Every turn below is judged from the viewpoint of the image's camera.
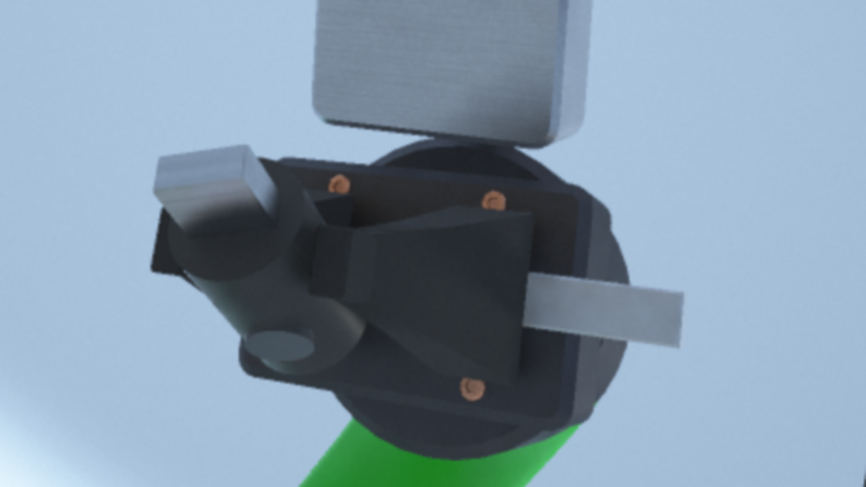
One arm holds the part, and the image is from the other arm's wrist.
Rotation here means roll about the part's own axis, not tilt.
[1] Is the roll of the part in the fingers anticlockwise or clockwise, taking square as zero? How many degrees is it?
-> 15° anticlockwise
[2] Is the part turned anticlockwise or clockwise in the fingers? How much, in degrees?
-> 15° anticlockwise
